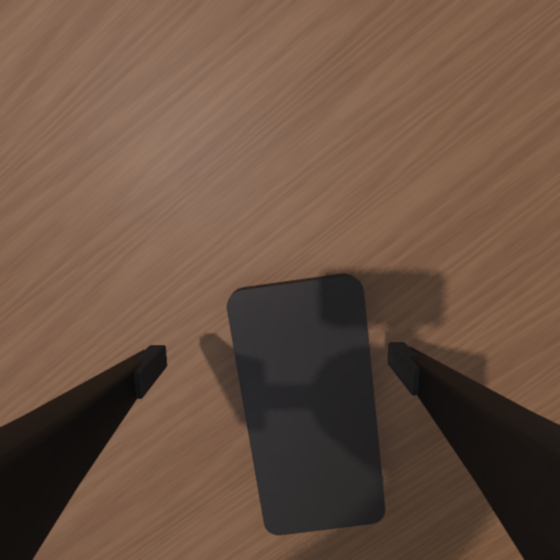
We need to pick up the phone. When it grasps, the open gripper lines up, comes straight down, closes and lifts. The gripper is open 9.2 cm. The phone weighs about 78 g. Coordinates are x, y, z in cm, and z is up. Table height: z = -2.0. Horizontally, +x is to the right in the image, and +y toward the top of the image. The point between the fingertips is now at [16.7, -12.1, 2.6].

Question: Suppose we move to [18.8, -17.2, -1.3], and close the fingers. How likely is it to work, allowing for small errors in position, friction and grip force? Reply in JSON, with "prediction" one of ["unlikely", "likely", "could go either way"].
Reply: {"prediction": "could go either way"}

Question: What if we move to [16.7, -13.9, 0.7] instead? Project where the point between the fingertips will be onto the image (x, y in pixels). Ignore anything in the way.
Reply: [277, 374]

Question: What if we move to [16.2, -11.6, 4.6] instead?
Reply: [261, 362]

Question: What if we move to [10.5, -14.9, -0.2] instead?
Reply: [155, 384]

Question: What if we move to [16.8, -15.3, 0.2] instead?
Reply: [278, 394]
